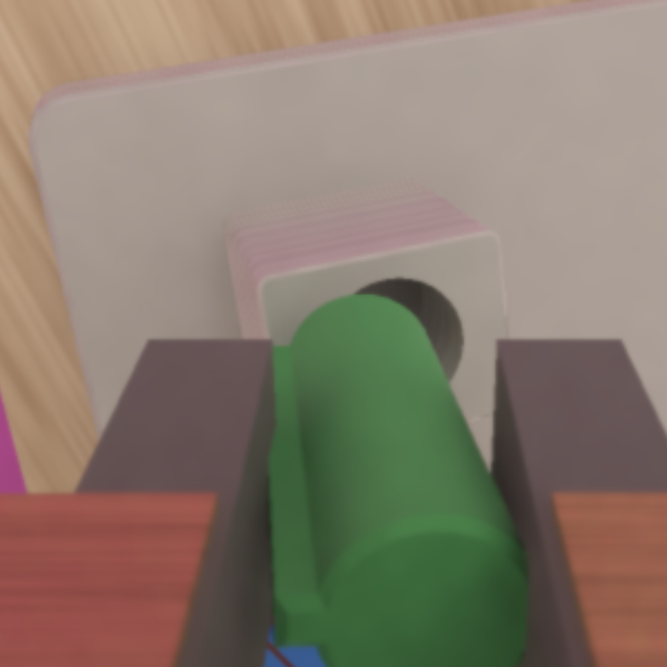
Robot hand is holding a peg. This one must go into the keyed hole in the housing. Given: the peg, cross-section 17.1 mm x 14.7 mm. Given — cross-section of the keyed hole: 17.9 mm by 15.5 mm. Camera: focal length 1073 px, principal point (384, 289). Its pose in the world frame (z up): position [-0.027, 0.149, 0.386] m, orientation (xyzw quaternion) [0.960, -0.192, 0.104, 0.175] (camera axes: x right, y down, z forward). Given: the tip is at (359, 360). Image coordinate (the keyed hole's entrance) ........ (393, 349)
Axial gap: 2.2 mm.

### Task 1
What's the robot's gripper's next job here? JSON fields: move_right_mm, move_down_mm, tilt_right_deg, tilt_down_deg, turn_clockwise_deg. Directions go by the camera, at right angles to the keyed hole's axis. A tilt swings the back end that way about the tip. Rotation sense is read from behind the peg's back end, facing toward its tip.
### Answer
{"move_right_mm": 4.3, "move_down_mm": 0.0, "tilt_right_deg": 8, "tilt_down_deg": 0, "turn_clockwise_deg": -10}
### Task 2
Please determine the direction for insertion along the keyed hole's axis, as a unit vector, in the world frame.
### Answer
[0.00, 0.00, -1.00]
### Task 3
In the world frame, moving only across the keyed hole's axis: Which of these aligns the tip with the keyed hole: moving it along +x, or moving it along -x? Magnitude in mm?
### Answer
+x, 4.0 mm
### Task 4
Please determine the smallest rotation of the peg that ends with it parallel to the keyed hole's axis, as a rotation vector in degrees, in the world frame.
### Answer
[3, 8, 0]
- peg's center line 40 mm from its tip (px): (419, 583)
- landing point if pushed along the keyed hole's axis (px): (353, 352)
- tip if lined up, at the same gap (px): (399, 356)
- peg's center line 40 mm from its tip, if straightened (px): (504, 571)
